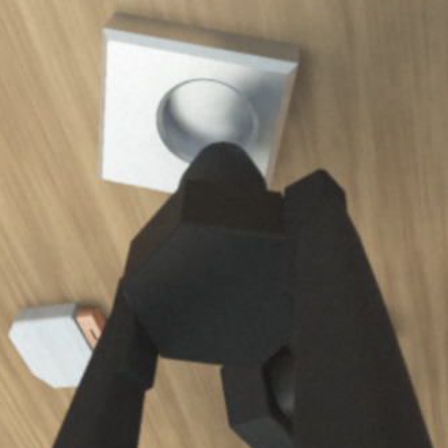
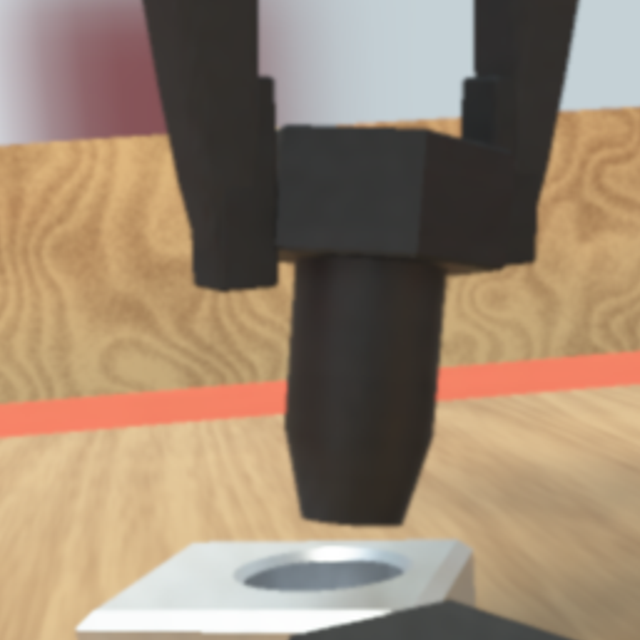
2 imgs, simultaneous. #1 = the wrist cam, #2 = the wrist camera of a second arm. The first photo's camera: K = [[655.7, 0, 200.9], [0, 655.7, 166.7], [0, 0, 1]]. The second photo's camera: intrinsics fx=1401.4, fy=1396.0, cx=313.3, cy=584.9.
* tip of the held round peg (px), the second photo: [351, 520]
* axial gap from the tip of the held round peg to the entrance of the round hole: 0.78 cm
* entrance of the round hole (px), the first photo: [206, 125]
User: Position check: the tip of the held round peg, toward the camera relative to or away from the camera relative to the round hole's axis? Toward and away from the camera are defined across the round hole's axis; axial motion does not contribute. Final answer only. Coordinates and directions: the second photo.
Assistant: toward
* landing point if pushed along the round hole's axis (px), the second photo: [355, 578]
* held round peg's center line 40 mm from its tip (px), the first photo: [220, 275]
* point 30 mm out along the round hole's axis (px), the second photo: [307, 347]
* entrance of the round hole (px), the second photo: [322, 568]
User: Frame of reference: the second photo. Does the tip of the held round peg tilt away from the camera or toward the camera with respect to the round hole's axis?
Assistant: toward
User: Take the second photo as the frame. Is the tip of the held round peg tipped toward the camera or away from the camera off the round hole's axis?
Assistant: toward
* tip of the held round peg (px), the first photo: [222, 167]
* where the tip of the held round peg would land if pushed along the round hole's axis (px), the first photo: [227, 149]
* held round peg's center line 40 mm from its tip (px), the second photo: [375, 207]
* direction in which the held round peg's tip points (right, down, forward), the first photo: [0.04, -0.48, 0.88]
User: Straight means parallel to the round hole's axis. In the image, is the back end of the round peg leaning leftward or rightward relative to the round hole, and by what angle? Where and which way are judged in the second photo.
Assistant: Rightward, 8°
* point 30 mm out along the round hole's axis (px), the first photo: [182, 202]
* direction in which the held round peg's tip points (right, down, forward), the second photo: [-0.07, 0.99, 0.16]
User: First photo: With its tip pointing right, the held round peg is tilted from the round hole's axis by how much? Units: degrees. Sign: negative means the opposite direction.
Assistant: -6
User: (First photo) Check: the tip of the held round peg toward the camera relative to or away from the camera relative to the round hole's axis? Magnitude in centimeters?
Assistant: away, 0.50 cm
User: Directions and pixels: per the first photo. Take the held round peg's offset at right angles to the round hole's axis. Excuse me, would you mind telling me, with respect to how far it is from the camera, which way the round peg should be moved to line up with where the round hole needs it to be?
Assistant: Nearer the camera
